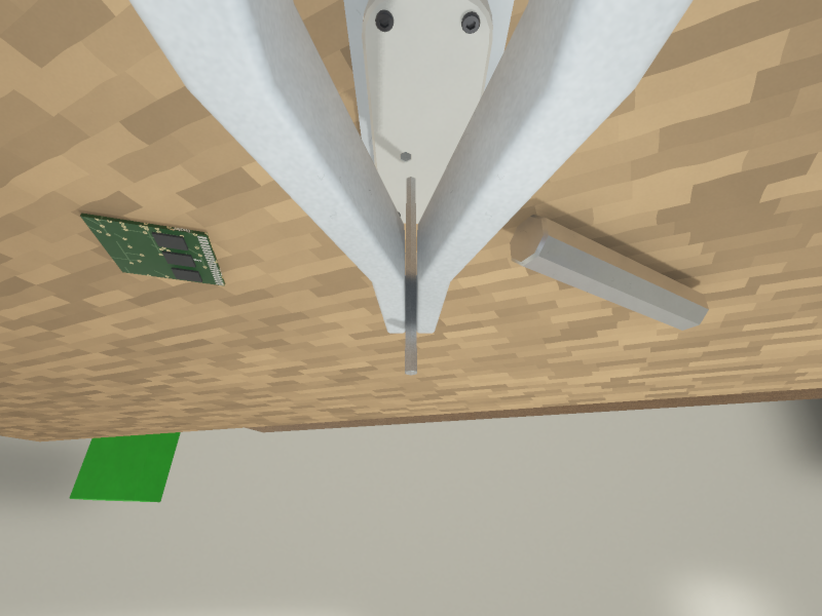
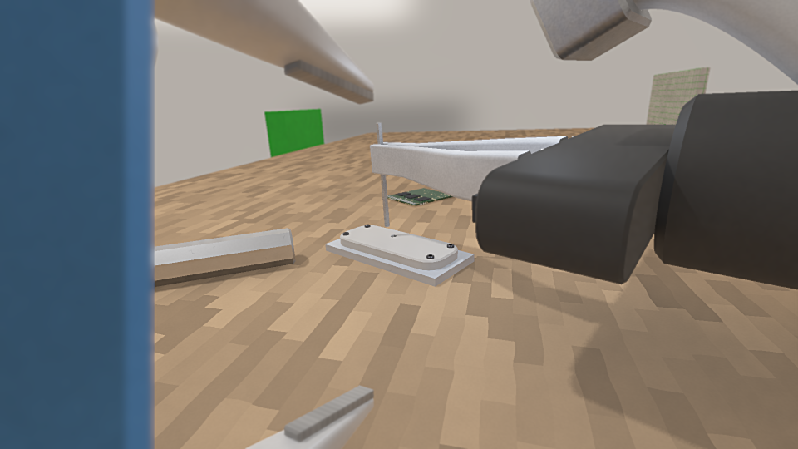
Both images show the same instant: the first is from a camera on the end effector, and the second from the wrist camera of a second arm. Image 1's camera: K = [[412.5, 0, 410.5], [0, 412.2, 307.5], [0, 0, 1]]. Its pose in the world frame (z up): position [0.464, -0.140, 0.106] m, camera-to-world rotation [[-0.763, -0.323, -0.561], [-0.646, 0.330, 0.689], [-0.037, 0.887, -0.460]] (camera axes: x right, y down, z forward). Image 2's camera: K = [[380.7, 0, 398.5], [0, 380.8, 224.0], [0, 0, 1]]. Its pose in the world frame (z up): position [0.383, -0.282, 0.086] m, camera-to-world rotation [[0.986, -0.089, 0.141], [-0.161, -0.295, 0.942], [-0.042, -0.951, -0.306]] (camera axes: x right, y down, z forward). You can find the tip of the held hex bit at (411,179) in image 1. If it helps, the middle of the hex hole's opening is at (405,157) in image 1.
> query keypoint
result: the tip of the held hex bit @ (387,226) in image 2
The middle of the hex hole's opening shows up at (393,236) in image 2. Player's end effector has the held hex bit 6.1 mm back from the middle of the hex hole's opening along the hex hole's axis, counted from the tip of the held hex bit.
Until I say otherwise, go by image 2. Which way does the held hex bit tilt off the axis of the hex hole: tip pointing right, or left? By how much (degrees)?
Right, 1 deg

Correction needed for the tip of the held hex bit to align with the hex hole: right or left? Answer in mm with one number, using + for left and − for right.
-3

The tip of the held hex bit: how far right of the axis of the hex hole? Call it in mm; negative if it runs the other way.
-3

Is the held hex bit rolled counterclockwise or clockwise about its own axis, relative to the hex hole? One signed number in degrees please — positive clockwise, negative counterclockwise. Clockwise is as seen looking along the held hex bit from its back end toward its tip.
0

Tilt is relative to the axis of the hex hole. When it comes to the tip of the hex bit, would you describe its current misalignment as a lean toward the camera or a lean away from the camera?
Away

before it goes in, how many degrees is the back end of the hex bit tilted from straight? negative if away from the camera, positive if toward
+2°

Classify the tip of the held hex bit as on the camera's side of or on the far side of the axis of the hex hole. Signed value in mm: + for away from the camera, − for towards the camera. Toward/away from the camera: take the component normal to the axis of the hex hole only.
1
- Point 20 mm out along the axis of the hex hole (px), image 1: (402,209)
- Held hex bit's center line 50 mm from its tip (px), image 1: (411,334)
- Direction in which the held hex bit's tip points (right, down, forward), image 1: [0.00, -0.89, 0.46]
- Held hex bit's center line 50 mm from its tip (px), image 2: (380,141)
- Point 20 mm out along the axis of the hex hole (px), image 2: (391,203)
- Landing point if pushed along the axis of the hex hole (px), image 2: (387,235)
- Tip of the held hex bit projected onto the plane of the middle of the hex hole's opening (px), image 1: (411,164)

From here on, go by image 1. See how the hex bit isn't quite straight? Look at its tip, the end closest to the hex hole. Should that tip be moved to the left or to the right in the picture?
Right

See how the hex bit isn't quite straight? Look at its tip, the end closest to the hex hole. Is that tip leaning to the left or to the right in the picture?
Left
